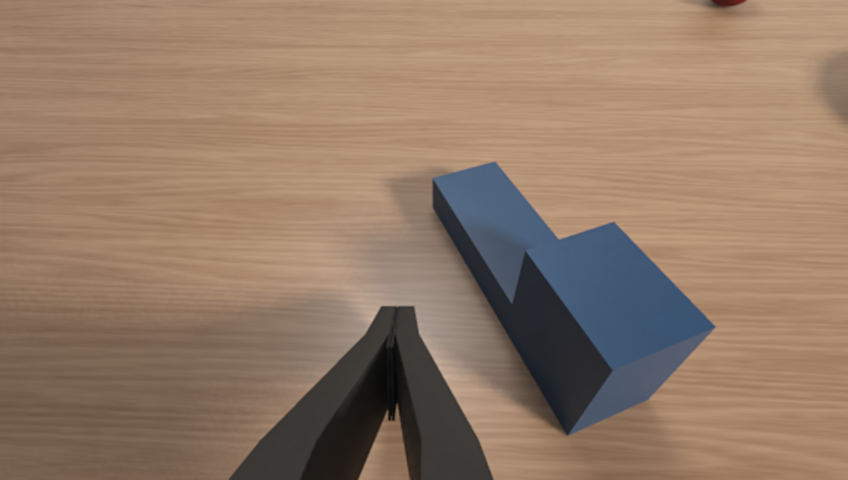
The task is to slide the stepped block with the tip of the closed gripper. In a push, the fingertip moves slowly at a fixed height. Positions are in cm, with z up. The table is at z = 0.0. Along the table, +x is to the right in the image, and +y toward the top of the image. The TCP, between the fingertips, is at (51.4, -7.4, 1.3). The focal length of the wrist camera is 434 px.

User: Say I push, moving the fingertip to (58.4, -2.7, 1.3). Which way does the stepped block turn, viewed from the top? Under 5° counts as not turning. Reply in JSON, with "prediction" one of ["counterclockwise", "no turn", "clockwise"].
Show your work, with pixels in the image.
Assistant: The push goes from (398, 336) to (577, 228).
In the image, it goes mostly right.
The center of mass is at (546, 284). Projected to the push's height, it's at (544, 291).
The push's line passes above the center of mass.
Pushing right, above the center of mass, turns it clockwise.
Answer: {"prediction": "clockwise"}
